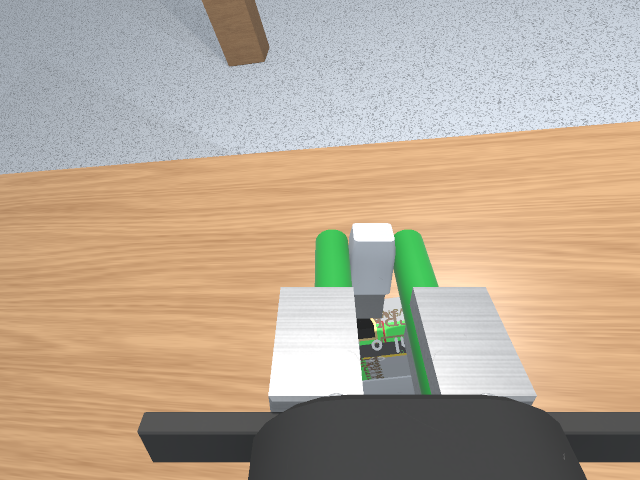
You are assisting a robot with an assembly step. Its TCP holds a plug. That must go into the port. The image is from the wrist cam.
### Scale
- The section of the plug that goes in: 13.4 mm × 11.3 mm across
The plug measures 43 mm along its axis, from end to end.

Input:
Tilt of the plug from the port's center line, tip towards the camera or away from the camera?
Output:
Towards
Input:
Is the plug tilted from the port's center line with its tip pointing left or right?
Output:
Left
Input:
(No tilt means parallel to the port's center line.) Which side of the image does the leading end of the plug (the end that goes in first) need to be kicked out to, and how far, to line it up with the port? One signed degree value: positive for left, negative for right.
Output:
-14°
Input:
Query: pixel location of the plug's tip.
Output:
(365, 309)
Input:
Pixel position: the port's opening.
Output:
(359, 327)
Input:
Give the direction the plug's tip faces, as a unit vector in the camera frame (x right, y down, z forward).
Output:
[0.00, 0.80, 0.60]
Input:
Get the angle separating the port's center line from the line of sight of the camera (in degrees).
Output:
25
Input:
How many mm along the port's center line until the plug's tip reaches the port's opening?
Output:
18.3 mm
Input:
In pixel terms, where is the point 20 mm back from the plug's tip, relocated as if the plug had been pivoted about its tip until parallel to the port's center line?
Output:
(360, 287)
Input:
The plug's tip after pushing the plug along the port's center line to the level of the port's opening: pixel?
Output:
(369, 325)
